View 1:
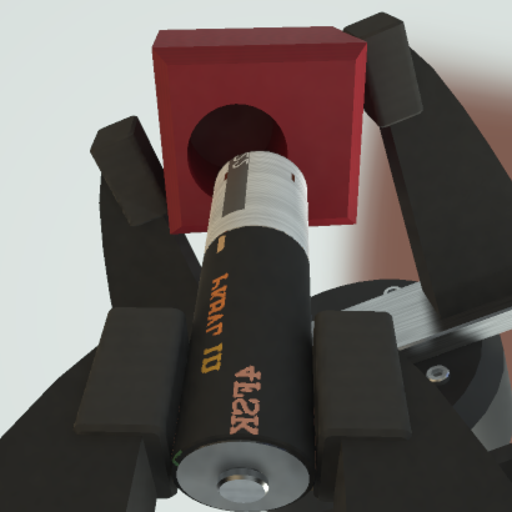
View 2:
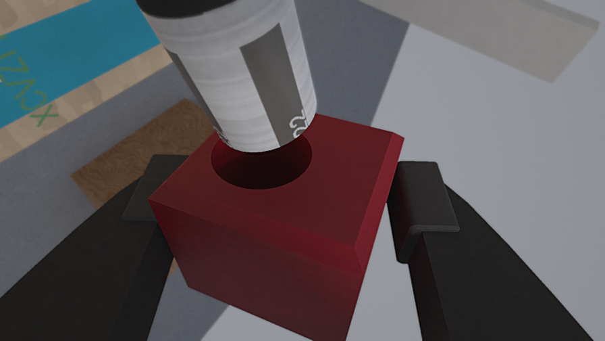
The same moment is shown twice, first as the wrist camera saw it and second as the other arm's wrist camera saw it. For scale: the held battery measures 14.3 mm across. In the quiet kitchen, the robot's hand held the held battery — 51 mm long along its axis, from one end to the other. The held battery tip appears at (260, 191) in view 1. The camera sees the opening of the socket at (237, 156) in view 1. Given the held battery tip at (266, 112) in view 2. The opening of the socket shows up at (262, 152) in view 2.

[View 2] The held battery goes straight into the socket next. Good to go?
Not yet. Swing the held battery's rear end 14° right and 9° away from the camera, pivoting on its tip. Shift the held battery 1.1 mm left and 3.7 mm away from the camera. Then push it straight in.
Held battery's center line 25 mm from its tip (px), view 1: (254, 302)
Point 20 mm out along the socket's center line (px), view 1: (247, 195)
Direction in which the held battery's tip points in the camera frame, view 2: [0.20, 0.57, 0.80]
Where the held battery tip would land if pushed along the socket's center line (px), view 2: (269, 167)
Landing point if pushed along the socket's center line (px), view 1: (254, 171)
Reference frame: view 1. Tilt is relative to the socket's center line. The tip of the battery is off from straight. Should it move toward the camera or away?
away
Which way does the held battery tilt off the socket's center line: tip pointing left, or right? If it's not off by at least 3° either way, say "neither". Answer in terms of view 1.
Right
